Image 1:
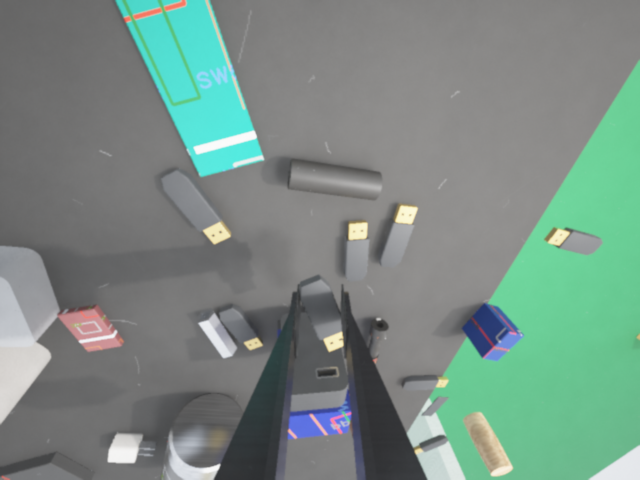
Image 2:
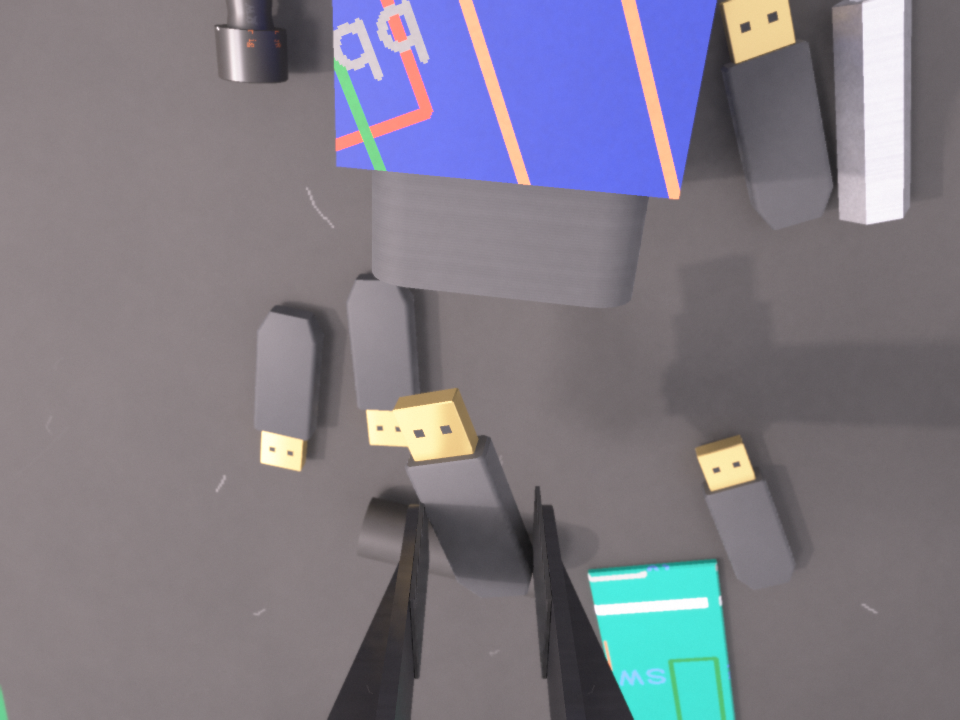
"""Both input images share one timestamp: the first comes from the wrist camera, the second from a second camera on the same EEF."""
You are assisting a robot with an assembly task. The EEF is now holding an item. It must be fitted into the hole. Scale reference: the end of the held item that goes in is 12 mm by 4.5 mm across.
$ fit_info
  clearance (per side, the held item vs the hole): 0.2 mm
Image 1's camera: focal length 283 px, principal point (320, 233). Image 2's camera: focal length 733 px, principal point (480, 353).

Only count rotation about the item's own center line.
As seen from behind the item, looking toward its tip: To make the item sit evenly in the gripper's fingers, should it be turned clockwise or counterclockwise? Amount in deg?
12° clockwise

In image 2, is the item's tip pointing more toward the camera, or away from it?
Toward

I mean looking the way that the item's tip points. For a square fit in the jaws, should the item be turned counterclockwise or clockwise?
Clockwise

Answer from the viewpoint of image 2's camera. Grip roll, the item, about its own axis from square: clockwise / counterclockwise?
Clockwise
